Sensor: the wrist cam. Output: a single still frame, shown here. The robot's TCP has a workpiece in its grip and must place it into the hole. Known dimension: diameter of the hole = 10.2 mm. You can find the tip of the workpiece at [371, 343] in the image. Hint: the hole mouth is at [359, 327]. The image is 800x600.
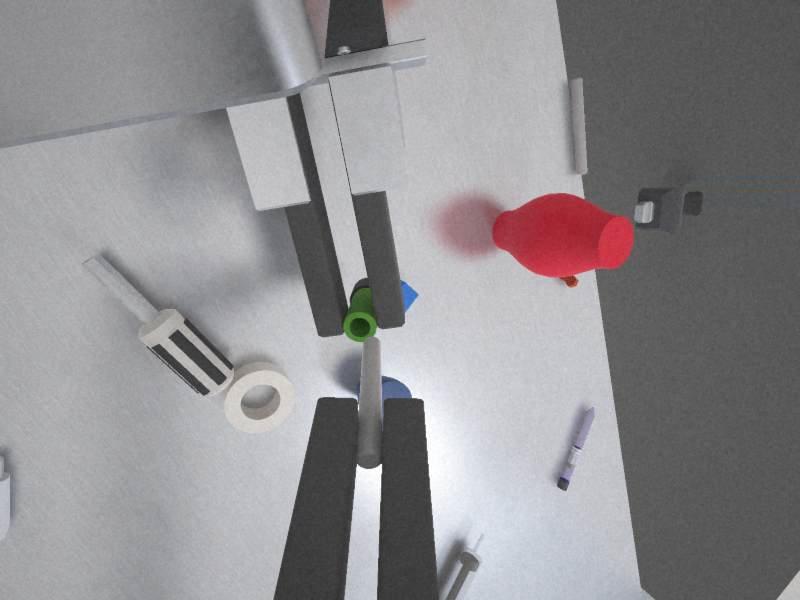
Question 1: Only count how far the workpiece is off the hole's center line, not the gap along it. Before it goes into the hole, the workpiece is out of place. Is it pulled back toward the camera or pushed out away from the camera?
Pushed out
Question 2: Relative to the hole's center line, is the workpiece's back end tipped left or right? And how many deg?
right, 4°
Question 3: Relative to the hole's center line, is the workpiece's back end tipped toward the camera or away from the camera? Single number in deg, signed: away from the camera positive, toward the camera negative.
2
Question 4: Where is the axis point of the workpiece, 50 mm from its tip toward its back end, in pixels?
[370, 413]
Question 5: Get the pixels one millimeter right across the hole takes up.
2.1
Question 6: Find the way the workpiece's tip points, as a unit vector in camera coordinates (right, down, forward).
[-0.05, -0.40, 0.91]
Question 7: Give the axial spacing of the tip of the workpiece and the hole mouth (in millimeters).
5 mm
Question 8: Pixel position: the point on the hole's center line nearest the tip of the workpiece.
[358, 332]
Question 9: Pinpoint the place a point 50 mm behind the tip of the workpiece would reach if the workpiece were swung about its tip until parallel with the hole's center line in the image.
[360, 408]
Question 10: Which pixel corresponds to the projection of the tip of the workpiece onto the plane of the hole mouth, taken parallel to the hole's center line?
[372, 338]
